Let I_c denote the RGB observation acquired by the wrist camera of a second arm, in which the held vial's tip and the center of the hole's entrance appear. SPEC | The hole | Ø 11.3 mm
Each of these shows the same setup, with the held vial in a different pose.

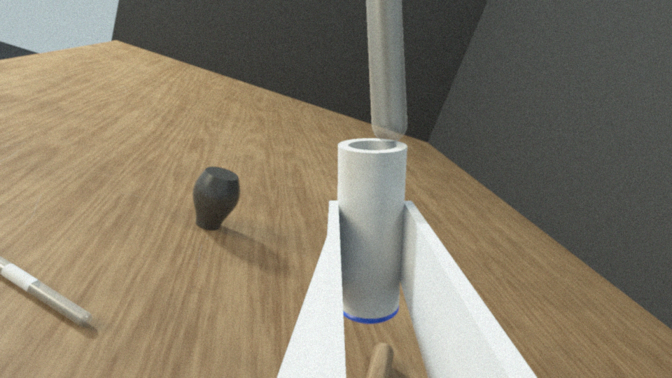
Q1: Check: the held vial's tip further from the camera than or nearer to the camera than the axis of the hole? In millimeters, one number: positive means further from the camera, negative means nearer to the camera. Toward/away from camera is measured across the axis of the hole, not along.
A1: 2.2
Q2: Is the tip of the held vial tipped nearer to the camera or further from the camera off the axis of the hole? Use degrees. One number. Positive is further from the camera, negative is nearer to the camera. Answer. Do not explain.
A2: -20
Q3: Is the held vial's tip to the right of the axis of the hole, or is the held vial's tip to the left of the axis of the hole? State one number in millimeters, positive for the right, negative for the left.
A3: 4.1
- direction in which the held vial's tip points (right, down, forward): [0.04, 1.00, -0.03]

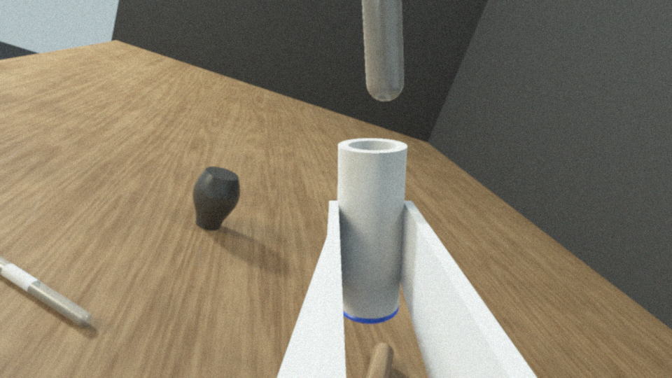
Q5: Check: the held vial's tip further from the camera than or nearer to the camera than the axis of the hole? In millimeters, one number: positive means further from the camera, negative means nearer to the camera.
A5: -0.6
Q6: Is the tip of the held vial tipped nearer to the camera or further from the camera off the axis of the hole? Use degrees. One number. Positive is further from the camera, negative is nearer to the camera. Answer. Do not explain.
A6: -3
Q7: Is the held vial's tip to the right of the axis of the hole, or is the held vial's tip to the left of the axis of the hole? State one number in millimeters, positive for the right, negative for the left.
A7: 2.7
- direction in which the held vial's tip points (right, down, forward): [0.07, 0.96, 0.26]

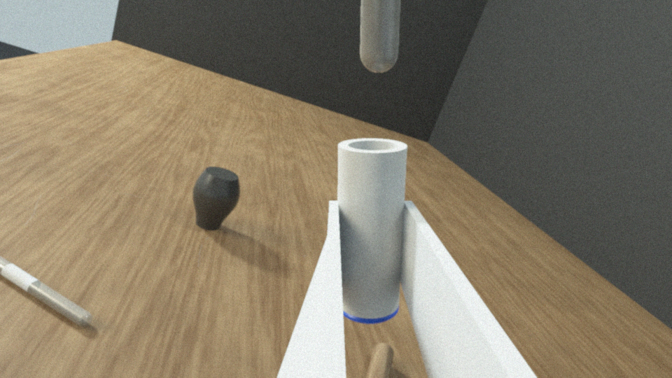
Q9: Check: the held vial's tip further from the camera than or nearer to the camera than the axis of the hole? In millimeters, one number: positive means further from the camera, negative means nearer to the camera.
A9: 0.2
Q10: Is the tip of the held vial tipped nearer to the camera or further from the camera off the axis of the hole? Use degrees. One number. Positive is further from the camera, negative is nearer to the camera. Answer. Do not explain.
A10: 0
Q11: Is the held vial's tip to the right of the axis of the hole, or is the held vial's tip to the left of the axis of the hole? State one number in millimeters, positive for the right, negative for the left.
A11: 0.9
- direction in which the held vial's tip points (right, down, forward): [0.00, 0.95, 0.31]

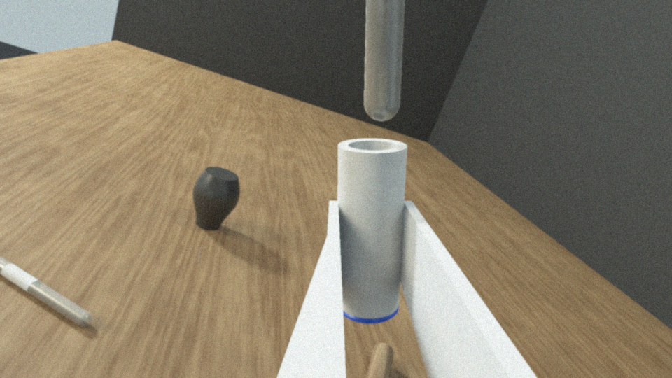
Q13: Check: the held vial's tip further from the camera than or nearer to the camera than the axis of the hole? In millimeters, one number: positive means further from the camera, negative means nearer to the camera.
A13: 3.2
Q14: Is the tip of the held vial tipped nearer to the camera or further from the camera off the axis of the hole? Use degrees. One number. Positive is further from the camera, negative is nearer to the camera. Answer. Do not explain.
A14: 0
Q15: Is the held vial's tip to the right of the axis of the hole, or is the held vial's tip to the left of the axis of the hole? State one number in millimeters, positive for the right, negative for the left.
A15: 1.9
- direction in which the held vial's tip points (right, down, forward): [0.00, 0.95, 0.31]

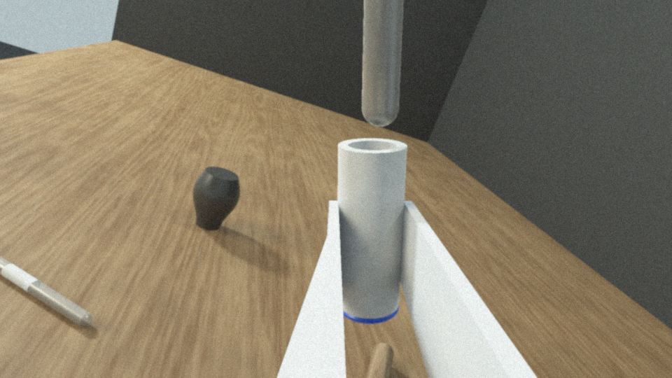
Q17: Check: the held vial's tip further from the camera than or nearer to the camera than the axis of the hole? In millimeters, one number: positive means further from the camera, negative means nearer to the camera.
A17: 0.2
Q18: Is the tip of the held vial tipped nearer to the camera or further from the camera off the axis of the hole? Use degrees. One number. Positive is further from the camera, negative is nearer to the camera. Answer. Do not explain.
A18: 0
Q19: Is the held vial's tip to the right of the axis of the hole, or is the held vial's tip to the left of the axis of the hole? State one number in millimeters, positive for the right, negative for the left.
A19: 1.5
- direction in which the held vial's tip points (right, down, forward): [0.00, 0.95, 0.31]

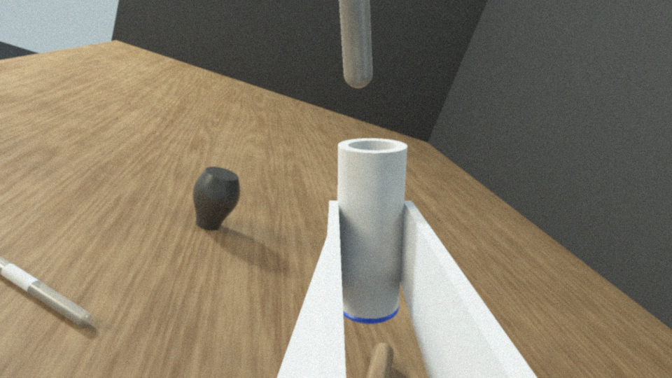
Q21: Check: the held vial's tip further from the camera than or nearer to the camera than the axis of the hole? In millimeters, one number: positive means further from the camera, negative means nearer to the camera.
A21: 31.7
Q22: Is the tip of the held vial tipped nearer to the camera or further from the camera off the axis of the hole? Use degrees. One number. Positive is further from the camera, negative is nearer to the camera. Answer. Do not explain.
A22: 4
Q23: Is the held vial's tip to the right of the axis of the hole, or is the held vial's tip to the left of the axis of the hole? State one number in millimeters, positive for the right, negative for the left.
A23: -3.8
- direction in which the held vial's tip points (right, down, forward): [0.07, 0.93, 0.37]

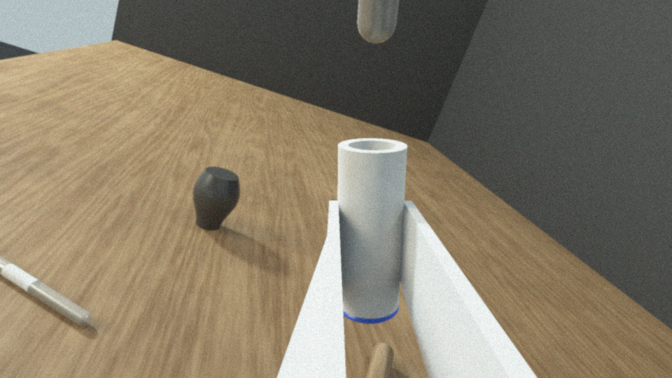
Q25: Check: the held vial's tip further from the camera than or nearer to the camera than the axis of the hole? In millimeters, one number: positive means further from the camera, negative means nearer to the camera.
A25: 0.8
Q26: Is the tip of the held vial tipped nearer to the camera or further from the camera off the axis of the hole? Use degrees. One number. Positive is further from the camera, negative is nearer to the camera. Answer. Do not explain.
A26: 16
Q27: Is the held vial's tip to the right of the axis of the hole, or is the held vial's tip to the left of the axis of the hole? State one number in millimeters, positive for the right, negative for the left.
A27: 0.0
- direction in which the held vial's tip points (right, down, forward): [-0.04, 0.82, 0.57]

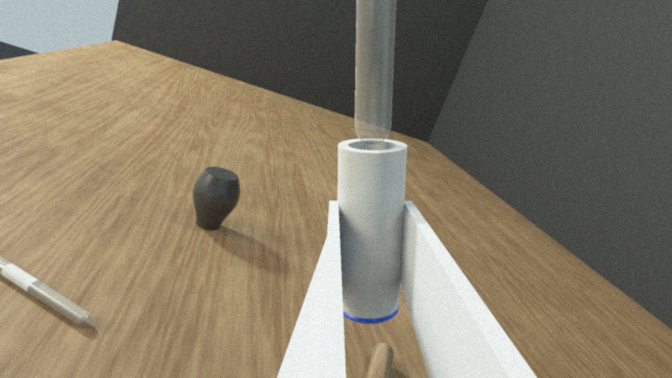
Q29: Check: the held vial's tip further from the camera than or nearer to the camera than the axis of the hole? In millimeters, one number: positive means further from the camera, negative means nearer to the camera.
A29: 0.0
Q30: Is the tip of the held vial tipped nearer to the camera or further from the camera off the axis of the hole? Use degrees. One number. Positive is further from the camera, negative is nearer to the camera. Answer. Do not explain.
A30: 0
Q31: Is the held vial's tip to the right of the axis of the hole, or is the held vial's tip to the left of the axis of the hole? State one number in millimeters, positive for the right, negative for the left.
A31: 0.0
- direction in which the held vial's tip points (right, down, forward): [0.00, 0.95, 0.31]
